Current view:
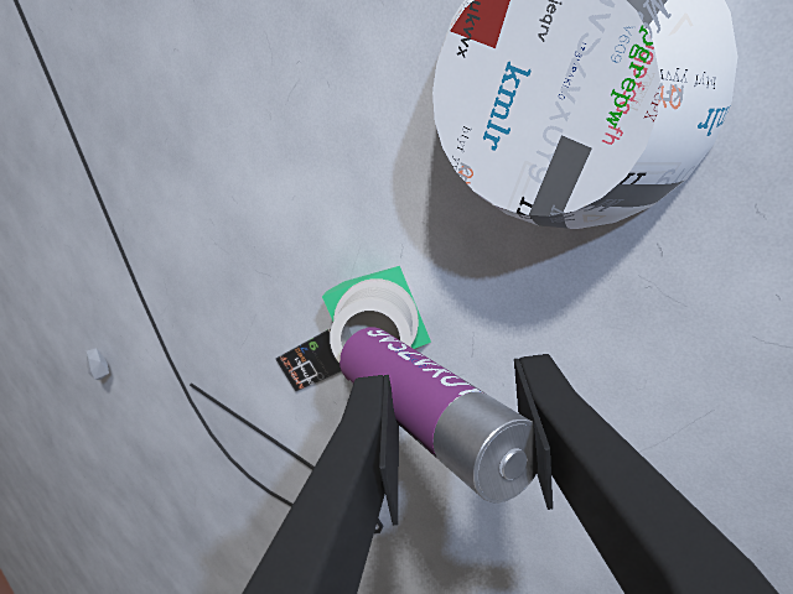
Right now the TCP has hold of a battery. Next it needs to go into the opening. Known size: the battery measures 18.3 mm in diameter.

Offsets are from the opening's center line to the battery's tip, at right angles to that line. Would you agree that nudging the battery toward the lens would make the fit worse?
No
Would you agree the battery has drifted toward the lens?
No
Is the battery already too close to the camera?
No
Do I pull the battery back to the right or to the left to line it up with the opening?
left
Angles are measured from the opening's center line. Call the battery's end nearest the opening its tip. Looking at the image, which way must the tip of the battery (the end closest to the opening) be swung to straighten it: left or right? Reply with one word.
right
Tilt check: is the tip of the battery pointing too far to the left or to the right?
left
